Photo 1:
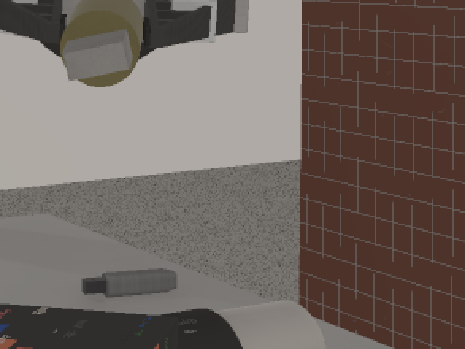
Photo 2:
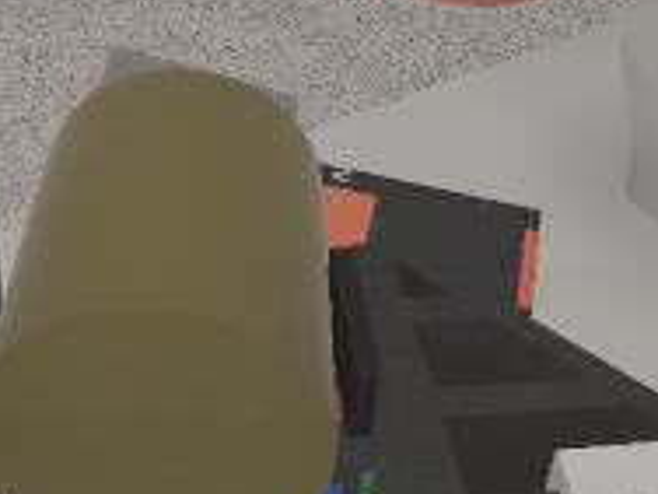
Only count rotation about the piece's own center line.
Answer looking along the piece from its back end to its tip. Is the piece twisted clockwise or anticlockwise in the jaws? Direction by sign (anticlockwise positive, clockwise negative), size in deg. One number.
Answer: -15

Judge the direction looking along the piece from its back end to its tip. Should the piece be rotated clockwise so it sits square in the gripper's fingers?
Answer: no

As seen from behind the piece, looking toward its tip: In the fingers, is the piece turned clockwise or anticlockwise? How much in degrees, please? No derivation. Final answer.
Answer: clockwise, 15°
